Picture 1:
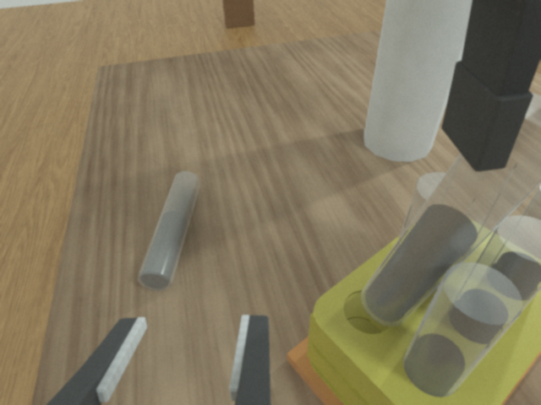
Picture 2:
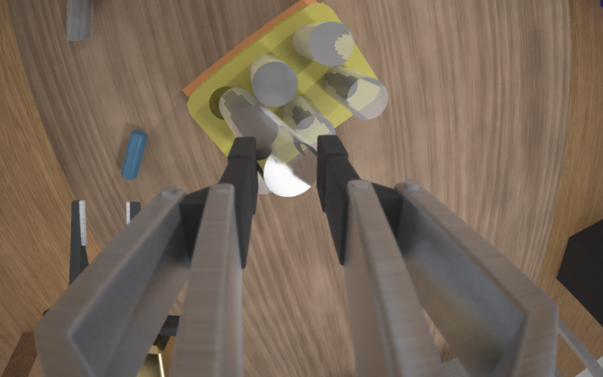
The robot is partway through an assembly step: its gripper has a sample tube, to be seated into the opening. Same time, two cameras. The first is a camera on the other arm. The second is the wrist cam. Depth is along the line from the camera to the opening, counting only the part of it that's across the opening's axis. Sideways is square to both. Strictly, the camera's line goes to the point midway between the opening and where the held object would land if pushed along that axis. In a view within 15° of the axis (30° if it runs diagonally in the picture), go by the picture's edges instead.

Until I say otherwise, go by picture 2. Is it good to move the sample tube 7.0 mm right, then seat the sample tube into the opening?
Not yet. That move goes the wrong way. Tilt the sample tube's rear end 13° left and 3° up in the image, pivoting on its tip. Move the sample tube 7.0 mm left. Then guide it straight in.
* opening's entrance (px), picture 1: [368, 311]
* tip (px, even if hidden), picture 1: [383, 304]
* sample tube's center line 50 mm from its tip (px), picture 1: [433, 244]
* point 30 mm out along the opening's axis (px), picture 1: [378, 277]
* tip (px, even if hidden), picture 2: [235, 104]
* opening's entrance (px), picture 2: [226, 103]
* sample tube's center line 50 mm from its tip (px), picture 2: [253, 124]
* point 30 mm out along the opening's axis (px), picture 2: [223, 112]
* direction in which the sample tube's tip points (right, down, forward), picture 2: [-0.36, -0.45, 0.82]
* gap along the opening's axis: 5.5 mm
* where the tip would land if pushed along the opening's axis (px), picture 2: [236, 102]
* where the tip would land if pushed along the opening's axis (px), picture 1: [381, 309]
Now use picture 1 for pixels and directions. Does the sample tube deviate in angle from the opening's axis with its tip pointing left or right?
left
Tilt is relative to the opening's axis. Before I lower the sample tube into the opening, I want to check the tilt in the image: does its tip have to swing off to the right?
Yes
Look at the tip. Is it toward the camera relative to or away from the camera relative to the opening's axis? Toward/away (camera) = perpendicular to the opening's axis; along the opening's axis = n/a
away
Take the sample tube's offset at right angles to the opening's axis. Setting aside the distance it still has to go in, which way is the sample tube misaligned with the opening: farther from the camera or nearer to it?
Farther
